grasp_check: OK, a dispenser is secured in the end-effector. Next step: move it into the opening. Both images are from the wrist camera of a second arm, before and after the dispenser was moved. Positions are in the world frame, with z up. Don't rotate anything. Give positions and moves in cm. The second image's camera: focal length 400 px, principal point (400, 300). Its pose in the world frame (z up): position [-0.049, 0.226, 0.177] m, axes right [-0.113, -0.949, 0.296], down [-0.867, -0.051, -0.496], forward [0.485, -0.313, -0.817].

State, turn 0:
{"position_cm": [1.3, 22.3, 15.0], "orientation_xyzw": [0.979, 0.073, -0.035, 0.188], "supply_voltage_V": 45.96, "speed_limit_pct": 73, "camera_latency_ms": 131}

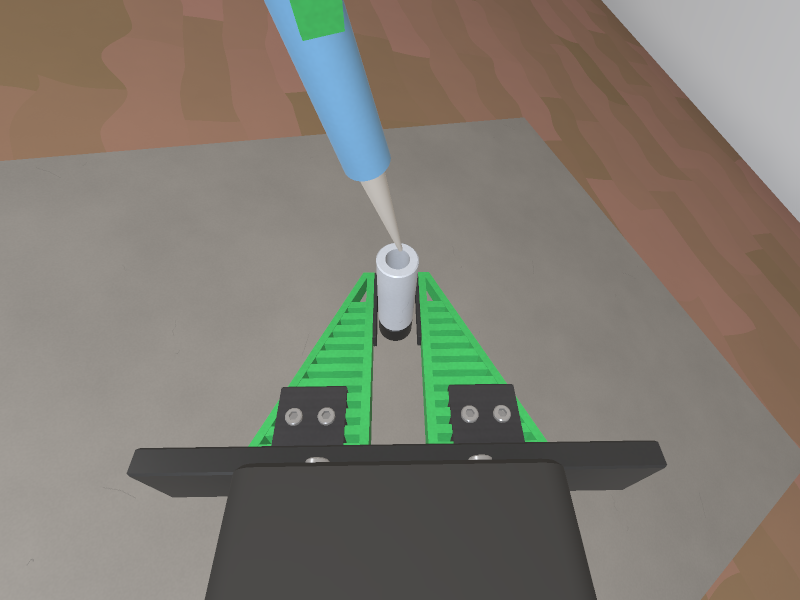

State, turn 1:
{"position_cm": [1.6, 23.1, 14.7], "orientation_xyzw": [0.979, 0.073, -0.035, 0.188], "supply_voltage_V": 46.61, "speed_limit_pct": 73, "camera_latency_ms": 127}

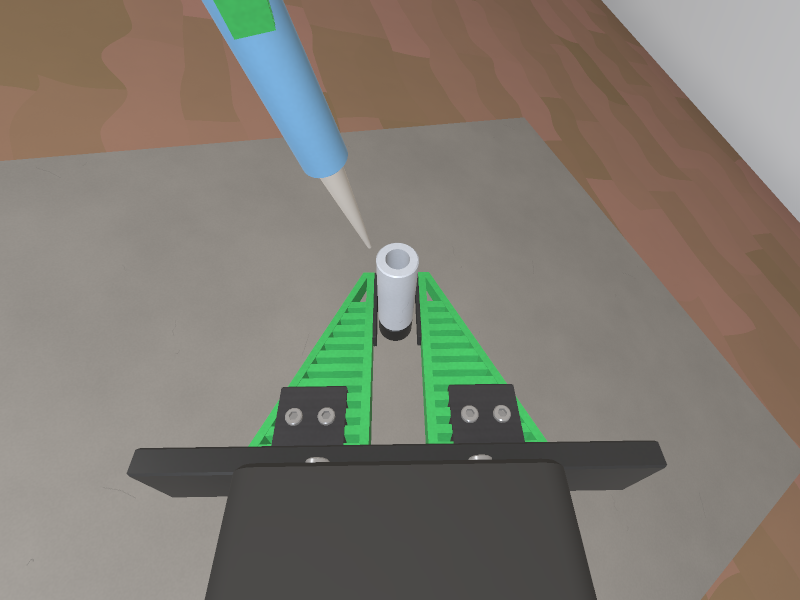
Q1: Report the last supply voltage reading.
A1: 46.61 V

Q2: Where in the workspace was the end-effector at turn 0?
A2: [1.3, 22.3, 15.0]

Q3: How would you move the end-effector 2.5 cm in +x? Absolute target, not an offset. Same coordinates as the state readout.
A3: [4.1, 23.1, 14.7]
